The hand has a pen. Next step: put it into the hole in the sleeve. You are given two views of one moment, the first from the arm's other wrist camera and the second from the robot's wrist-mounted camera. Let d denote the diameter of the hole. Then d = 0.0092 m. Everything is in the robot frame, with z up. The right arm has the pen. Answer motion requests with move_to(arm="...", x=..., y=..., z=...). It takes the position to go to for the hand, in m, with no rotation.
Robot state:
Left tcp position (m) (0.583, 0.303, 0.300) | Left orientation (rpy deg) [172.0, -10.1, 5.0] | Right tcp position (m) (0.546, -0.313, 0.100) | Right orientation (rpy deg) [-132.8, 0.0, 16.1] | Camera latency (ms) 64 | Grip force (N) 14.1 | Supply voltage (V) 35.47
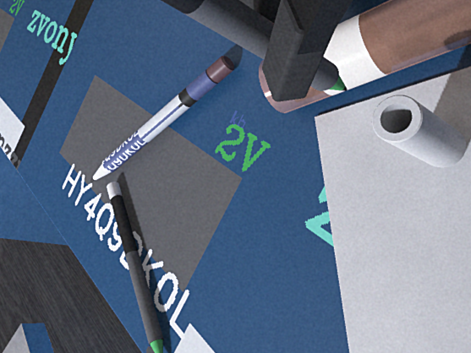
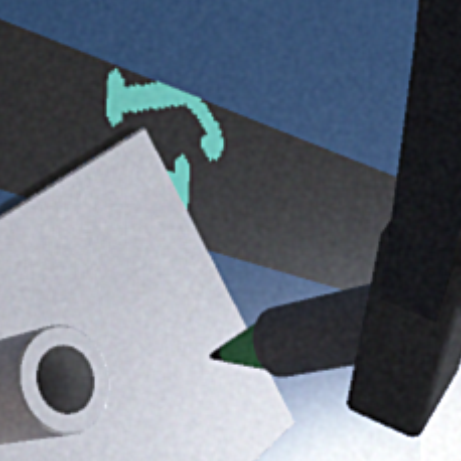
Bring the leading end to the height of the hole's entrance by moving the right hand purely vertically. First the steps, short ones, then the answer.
Now at (0.546, -0.313, 0.100)
Move by (0.000, 0.000, -0.029)
x: 0.546 + 0.000 = 0.546
y: -0.313 + 0.000 = -0.313
z: 0.100 - 0.029 = 0.071
Final answer: move_to(arm="right", x=0.546, y=-0.313, z=0.071)

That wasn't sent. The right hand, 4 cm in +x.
move_to(arm="right", x=0.586, y=-0.313, z=0.100)
